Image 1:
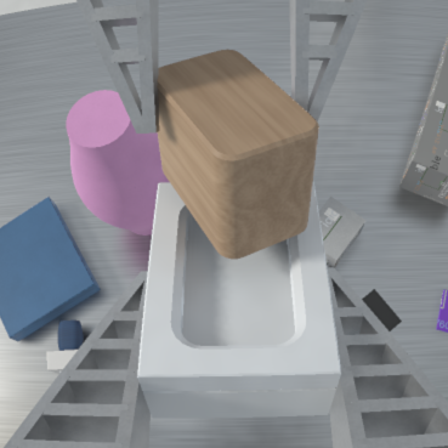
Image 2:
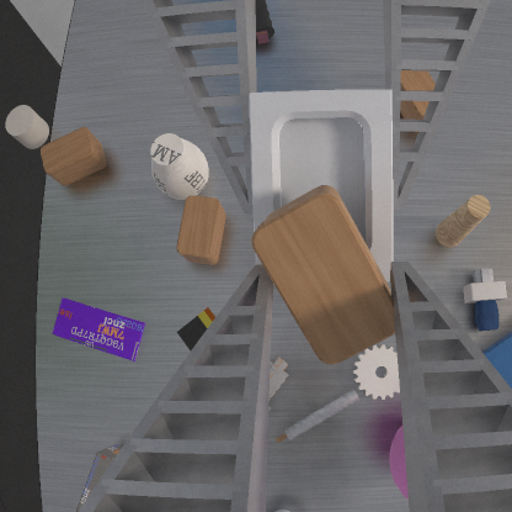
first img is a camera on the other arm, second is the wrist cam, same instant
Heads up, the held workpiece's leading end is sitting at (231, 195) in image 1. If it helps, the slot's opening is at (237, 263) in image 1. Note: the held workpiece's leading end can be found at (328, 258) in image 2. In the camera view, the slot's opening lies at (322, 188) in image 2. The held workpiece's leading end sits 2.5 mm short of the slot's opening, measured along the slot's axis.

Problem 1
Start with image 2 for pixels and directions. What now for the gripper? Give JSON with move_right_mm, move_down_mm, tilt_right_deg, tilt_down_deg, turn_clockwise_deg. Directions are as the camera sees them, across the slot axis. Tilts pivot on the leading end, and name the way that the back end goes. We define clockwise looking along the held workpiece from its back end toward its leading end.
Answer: {"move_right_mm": -1.8, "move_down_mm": -21.9, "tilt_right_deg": 0, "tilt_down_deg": 0, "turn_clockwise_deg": 28}

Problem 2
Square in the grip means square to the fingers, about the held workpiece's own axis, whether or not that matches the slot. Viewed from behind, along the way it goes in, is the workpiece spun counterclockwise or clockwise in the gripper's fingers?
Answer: counterclockwise

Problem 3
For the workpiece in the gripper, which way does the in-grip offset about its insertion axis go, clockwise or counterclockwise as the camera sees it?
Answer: counterclockwise
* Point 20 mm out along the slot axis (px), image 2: (321, 193)
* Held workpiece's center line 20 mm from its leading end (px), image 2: (328, 272)
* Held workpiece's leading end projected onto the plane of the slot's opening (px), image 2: (328, 256)
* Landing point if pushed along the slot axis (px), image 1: (231, 202)
